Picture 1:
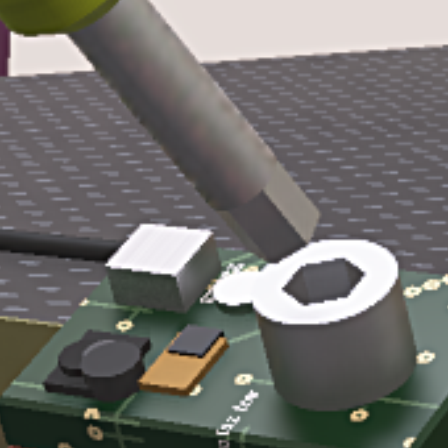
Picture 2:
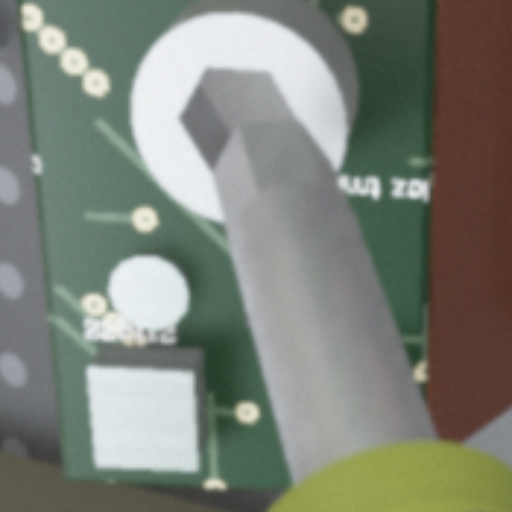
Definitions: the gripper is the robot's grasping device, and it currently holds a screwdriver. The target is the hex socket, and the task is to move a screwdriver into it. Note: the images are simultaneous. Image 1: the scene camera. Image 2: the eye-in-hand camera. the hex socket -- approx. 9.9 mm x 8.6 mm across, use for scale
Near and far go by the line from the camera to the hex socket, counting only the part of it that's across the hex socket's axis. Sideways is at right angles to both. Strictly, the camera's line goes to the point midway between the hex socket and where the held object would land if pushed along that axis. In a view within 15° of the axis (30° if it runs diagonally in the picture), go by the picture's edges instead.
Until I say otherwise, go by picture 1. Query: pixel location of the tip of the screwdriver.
(288, 236)
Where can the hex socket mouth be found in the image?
(323, 281)
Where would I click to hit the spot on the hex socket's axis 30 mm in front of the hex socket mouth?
(268, 56)
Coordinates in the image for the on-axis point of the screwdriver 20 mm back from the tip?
(191, 119)
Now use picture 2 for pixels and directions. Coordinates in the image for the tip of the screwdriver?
(271, 165)
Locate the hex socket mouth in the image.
(239, 122)
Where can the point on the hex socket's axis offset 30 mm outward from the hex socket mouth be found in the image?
(172, 250)
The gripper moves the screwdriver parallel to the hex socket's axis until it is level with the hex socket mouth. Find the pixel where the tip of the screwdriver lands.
(284, 134)
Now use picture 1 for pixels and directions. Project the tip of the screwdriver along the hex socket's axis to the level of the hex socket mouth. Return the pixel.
(304, 298)
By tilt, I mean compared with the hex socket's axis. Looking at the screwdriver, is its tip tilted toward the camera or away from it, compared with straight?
away
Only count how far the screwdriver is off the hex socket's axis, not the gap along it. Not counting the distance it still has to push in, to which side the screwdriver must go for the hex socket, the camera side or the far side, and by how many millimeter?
To the far side, 2.5 mm.
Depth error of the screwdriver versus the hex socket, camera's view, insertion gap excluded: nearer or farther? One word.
nearer
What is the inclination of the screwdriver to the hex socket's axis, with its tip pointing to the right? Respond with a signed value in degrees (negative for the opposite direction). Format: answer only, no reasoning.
21
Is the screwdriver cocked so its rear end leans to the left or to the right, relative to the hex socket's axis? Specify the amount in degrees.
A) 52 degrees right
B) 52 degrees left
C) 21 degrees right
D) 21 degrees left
D
